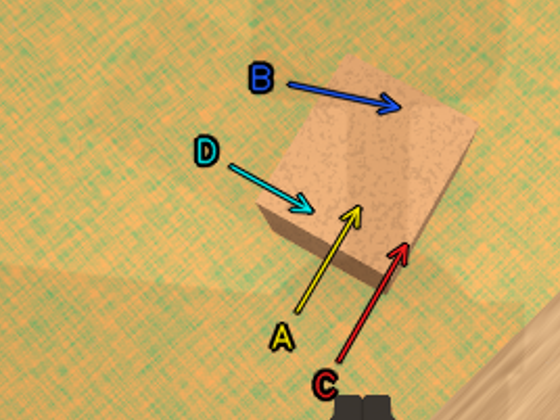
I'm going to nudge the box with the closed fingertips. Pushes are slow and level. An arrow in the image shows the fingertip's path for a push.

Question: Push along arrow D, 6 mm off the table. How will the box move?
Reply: It slides, and turns counterclockwise by about 35° (seen from above).
